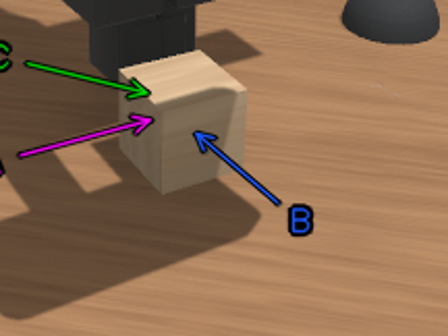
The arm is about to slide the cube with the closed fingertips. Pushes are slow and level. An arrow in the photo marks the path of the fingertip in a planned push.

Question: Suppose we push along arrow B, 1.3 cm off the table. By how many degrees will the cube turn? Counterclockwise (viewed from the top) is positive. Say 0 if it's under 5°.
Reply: 0
